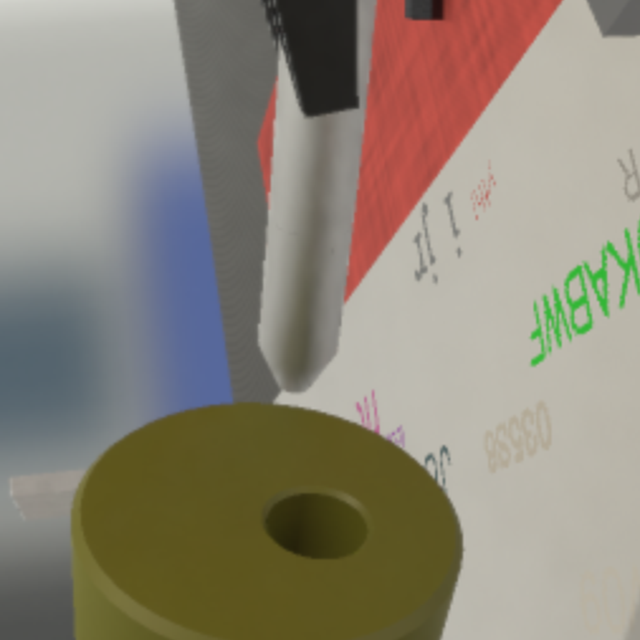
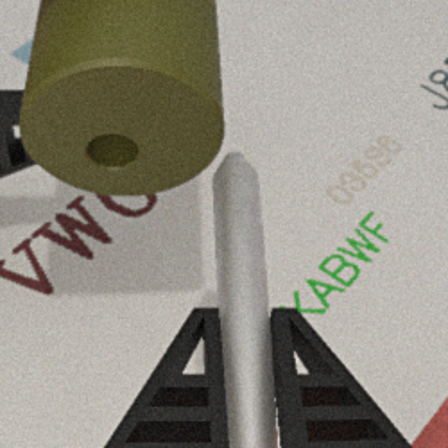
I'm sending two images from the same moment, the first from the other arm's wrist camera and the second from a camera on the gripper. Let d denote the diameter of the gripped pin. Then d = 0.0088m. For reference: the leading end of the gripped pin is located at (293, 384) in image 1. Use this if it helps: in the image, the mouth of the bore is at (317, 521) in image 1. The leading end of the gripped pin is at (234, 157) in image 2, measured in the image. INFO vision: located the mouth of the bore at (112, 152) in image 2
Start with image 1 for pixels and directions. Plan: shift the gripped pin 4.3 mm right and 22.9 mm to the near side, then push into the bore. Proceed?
Yes. It's already straight, so go ahead.
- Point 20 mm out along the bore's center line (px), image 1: (343, 341)
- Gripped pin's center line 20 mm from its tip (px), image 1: (310, 223)
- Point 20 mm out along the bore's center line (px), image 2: (107, 239)
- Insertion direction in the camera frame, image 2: [0.01, -0.84, 0.54]
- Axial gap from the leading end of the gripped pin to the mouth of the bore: 0.4 mm
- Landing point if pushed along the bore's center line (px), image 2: (234, 156)
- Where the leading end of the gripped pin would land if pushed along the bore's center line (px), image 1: (293, 387)
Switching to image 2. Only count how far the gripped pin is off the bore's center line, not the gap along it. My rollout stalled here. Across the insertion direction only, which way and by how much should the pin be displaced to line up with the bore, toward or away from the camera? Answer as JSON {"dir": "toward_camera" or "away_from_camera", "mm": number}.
{"dir": "toward_camera", "mm": 1.1}
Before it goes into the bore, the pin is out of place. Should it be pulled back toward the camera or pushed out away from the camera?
Pulled back
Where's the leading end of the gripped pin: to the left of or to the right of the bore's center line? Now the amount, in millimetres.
Right, 23.3 mm
